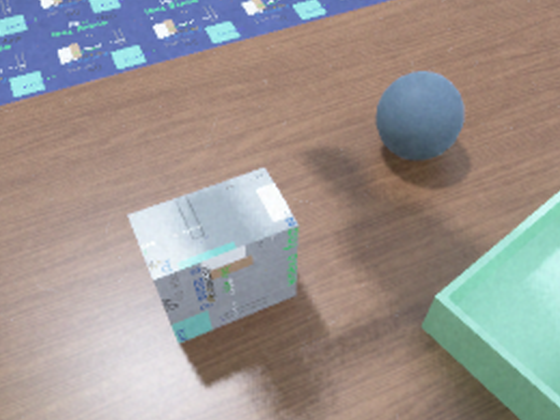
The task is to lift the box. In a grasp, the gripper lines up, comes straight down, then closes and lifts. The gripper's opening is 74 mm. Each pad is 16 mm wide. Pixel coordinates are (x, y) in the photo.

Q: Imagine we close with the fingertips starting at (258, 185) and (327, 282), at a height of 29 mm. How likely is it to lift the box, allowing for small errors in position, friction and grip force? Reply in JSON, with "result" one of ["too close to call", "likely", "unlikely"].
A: {"result": "too close to call"}
